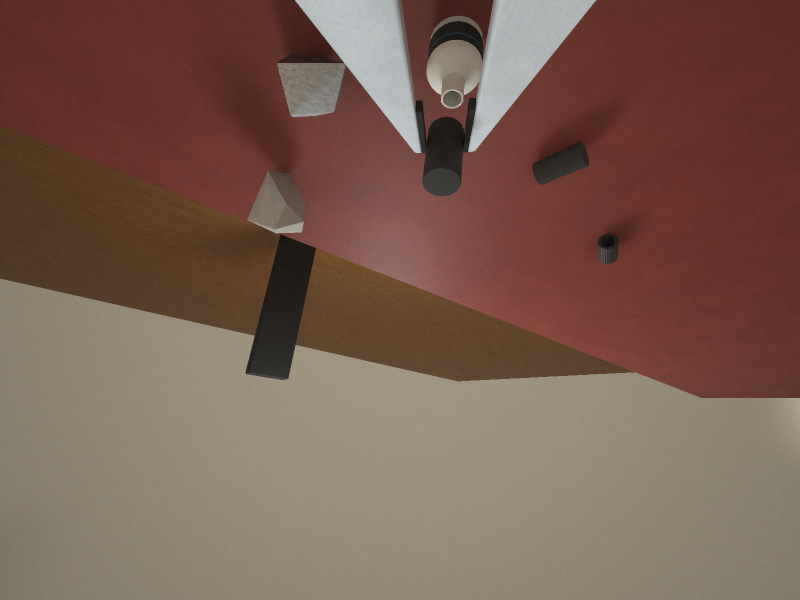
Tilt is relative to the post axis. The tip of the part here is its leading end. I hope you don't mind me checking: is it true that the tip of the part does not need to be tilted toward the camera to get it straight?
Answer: No

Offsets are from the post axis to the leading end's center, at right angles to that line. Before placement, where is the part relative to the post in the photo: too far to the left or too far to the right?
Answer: It's too far to the left.

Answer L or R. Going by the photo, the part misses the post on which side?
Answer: L

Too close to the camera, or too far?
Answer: Too far.
